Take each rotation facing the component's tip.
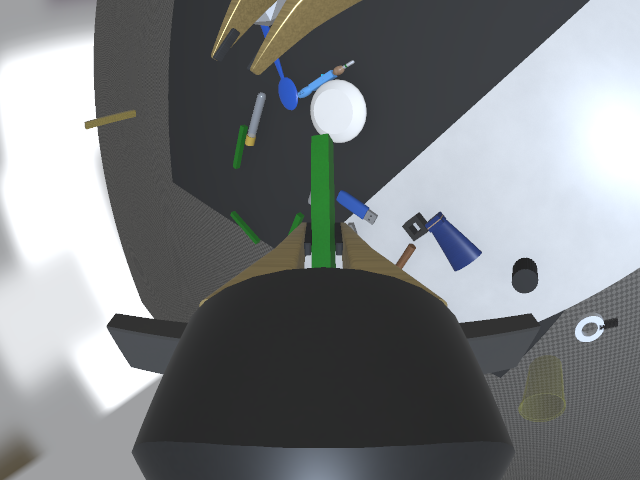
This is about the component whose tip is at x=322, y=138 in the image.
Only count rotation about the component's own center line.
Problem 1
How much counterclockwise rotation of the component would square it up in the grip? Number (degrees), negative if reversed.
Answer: 18
